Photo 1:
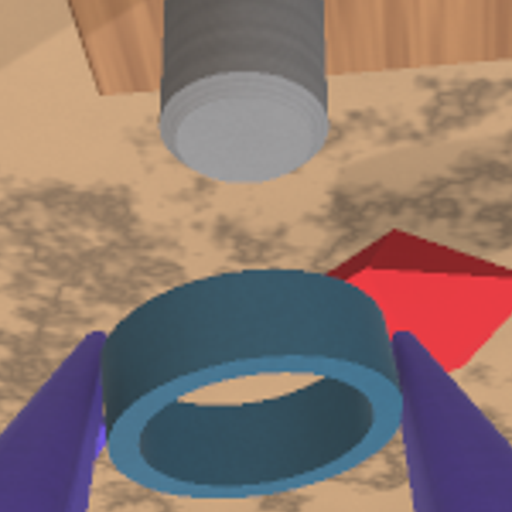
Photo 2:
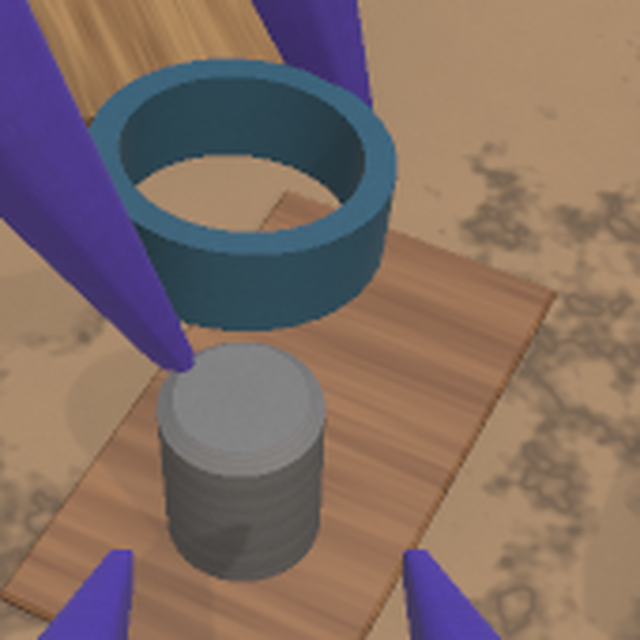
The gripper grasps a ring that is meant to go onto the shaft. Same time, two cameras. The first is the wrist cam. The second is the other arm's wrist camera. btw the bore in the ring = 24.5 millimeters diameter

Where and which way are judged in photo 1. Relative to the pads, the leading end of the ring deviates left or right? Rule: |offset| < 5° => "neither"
left
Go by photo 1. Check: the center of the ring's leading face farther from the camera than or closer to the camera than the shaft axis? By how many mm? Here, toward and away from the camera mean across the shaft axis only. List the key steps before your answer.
Photo 1: leading end at (243, 348), shaft at (243, 141)
Photo 2: leading end at (236, 229), shaft at (240, 397)
Let g be the gap along the axis, d the offset away from photo 1's camera, and s the offset to the right in photo 1
s ≈ 0.0 mm
In photo 1 it looks 22.0 mm out along the axis: 0.78 g + 0.63 d = 22.0
In photo 2 it looks 17.3 mm out along the axis: 0.61 g - 0.48 d + 0.63 s = 17.3
Solving: g = 28.3 mm, d = -0.1 mm
Answer: closer, 0.1 mm
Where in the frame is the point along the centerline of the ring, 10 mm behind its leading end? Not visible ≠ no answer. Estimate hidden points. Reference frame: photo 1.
(256, 431)
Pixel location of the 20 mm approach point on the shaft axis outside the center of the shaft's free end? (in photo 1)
(243, 283)
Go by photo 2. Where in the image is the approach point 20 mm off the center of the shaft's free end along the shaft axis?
(237, 284)
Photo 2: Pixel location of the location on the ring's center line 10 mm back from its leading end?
(242, 152)
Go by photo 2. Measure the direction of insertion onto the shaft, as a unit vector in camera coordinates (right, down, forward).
[0.00, 0.56, 0.83]
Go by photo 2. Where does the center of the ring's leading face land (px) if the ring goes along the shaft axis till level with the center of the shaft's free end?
(240, 396)
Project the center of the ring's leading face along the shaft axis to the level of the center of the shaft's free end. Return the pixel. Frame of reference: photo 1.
(243, 141)
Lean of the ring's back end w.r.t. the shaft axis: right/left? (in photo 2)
right
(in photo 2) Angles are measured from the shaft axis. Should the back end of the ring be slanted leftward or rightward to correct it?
It should be slanted leftward.
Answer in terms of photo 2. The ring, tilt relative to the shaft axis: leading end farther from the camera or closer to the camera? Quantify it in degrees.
closer, 6°
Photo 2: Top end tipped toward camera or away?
away
